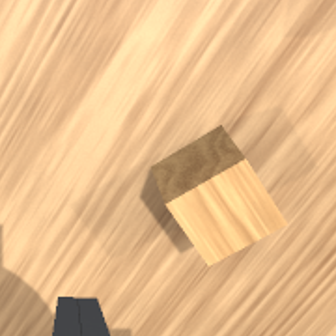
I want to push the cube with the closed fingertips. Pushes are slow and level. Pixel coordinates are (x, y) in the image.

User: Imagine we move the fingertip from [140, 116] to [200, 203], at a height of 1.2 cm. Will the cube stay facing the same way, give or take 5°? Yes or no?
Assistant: No

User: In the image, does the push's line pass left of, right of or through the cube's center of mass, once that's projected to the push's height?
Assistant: Left of it

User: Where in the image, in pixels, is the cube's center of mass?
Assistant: [215, 194]

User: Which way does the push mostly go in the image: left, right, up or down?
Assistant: down
